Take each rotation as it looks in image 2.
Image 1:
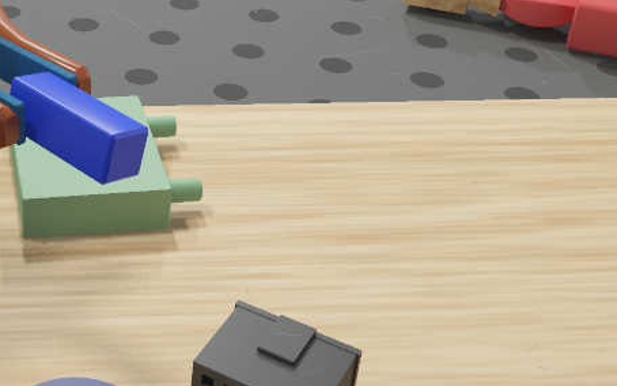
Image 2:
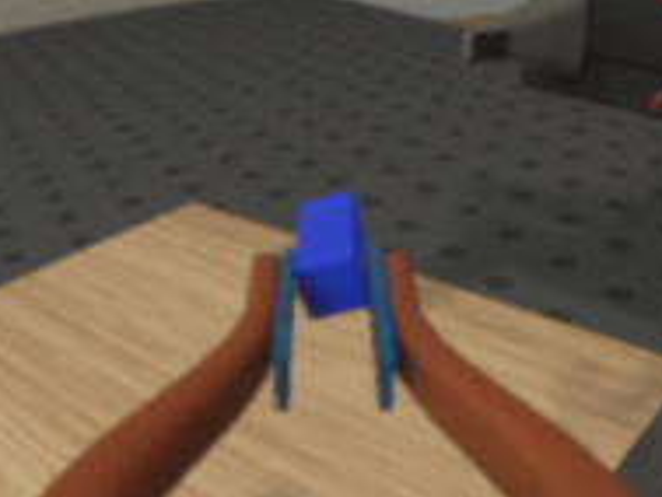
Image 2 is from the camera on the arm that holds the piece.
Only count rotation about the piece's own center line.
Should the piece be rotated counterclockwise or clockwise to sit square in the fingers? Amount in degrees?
clockwise, 15 deg
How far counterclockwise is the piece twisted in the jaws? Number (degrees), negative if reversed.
+15
